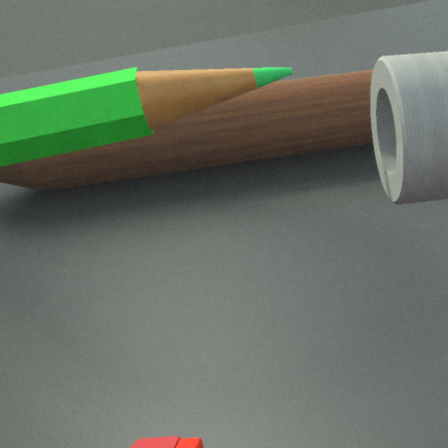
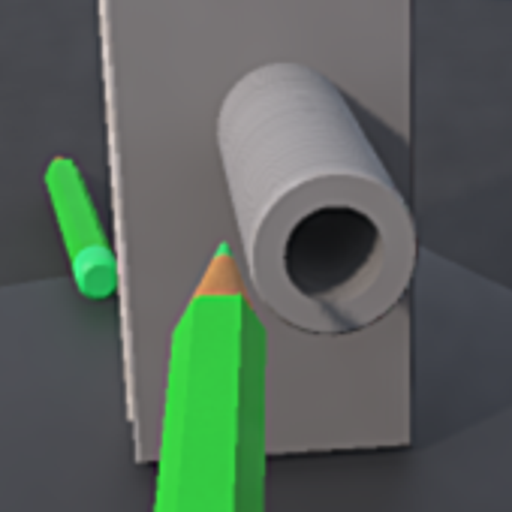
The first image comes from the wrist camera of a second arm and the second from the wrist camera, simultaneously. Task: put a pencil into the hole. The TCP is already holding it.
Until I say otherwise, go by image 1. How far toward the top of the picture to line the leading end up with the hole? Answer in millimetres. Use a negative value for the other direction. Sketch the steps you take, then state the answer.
Leading end at (291, 70), hole at (386, 131)
Gap along the axis ≈ 9.0 mm
Pushed straight in, it lands at (364, 65)
Its miss has a component of 68.0 px toward the top of the picture
Scale that way ≈ 8.39 px/mm
Offset = 68.0 / 8.39 = 8.1 mm
Final answer: -8.1
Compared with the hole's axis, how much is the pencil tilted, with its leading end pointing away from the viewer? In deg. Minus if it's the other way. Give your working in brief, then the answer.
If it were straight, the pencil would be seen about 82° from end-on
It's seen about 90° from end-on
Its back end leans 90 - 82 = 8° away from the viewer, so its leading end points toward the viewer
Final answer: -8
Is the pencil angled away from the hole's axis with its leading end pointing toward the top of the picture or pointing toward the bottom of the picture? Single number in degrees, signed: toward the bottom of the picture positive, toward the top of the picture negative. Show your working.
Leading end at (291, 70)
30 mm back along its center line: (42, 121)
If it were straight, that would be at (30, 91)
The difference has a component of 31.1 px toward the bottom of the picture
At about 8.74 px/mm, that's 31.1 / 8.74 = 3.6 mm
Its back end leans asin(3.6 / 30) = 7° that way, so its leading end points toward the top of the picture
Final answer: -7
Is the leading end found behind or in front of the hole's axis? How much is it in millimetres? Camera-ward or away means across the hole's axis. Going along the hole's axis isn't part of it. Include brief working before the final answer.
Image 1: leading end at (291, 70), hole at (386, 131)
Image 2: leading end at (224, 246), hole at (333, 254)
Let g be the gap along the axis, d the offset away from image 1's camera, and s the offset downward in image 1
s ≈ -8.1 mm
In image 1 it looks 10.6 mm out along the axis: 0.98 g + 0.21 d + 0.01 s = 10.6
In image 2 it looks -9.4 mm across the axis (right is positive): -1.0 d + 0.03 s = -9.4
Solving: g = 8.9 mm, d = 9.2 mm
Final answer: Behind, 9.2 mm
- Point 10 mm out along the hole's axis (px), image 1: (301, 139)
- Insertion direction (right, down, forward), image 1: [0.95, -0.13, 0.27]
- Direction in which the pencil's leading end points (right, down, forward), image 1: [0.97, -0.22, 0.11]
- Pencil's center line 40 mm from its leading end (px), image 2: (212, 459)
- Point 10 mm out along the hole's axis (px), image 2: (345, 282)
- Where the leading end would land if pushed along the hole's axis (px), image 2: (219, 223)
